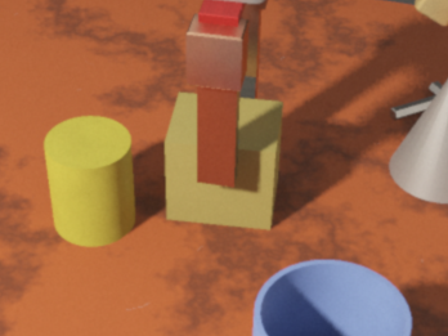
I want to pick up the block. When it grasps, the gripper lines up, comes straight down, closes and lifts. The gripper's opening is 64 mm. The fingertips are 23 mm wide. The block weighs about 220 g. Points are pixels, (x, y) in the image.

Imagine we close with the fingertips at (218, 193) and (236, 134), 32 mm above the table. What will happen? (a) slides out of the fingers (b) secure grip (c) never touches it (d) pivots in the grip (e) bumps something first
b
